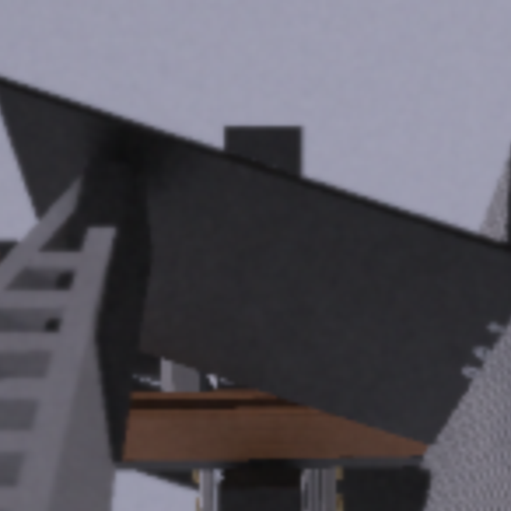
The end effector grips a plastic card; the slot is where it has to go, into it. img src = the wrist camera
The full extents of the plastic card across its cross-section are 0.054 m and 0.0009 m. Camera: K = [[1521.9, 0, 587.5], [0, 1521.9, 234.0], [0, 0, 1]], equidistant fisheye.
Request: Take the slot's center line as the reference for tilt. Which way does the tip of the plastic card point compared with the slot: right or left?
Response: Left

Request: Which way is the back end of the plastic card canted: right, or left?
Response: It's canted right.

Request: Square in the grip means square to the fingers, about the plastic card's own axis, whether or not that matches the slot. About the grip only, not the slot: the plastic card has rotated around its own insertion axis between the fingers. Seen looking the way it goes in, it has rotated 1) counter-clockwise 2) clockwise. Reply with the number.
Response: 2

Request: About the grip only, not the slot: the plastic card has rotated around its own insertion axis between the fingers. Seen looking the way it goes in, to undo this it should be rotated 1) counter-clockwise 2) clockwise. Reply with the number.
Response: 1

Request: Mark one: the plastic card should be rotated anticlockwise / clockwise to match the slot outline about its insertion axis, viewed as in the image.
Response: anticlockwise

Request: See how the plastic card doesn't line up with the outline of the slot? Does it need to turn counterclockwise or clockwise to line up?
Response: counterclockwise

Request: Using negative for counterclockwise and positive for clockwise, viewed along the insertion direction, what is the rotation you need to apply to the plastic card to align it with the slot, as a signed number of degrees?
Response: -18.9°
